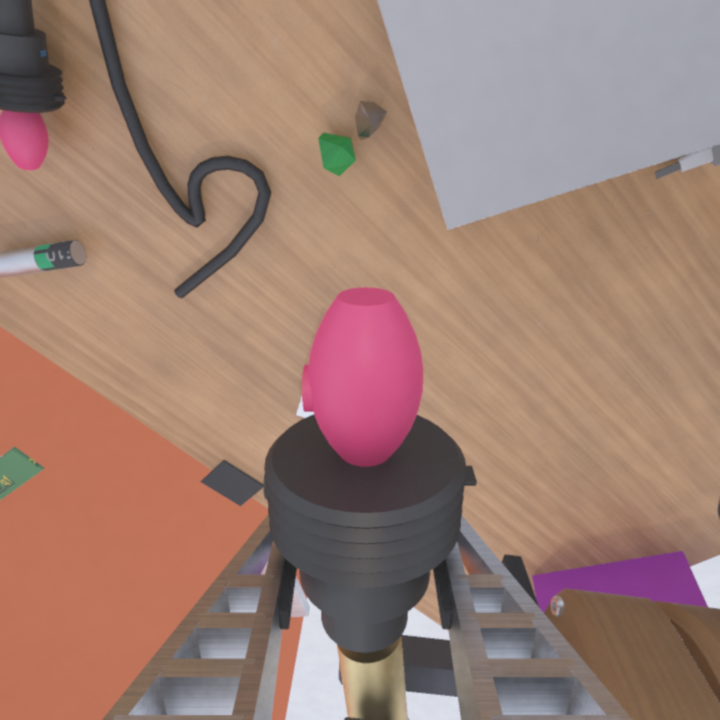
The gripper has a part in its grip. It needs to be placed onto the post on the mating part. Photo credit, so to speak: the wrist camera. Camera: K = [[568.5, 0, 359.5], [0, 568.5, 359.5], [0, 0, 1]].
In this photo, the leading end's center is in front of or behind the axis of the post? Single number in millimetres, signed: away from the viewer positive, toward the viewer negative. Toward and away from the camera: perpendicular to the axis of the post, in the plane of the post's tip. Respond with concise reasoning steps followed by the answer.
Leading end at (364, 614), post at (368, 633)
Gap along the axis ≈ 7.8 mm
Pushed straight on, it lands at (367, 639)
Its miss has a component of 5.9 px toward the viewer
Scale that way ≈ 3.87 px/mm
Offset = 5.9 / 3.87 = 1.5 mm
Answer: -1.5
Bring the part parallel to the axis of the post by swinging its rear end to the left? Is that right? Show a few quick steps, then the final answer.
Leading end at (364, 614)
50 mm back along its center line: (365, 414)
If it were straight, that would be at (340, 414)
The difference has a component of 24.6 px to the right
At about 5.61 px/mm, that's 24.6 / 5.61 = 4.4 mm
Its rear end leans asin(4.4 / 50) = 5° that way, so its leading end points to the left
Answer: yes
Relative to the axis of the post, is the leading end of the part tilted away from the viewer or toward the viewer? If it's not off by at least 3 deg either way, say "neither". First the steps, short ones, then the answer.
If it were straight, the part would be seen about 41° from end-on
It's seen about 41° from end-on
Its rear end leans 41 - 41 = 0°
Answer: neither
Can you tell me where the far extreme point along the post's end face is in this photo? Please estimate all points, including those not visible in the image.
(365, 607)
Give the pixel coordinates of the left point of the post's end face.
(335, 638)
